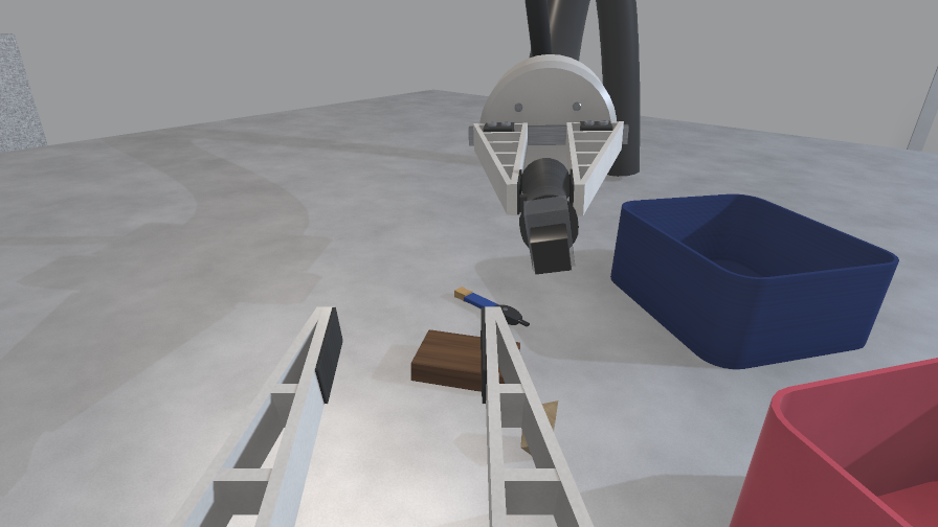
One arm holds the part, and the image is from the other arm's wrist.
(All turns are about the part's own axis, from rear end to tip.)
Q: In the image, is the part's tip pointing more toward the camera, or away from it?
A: toward
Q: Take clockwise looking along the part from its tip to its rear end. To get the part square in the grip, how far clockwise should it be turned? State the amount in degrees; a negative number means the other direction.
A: +9
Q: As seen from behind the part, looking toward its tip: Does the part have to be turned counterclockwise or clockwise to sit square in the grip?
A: counterclockwise
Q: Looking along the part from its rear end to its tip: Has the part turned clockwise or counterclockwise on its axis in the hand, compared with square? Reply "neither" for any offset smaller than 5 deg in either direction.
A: clockwise
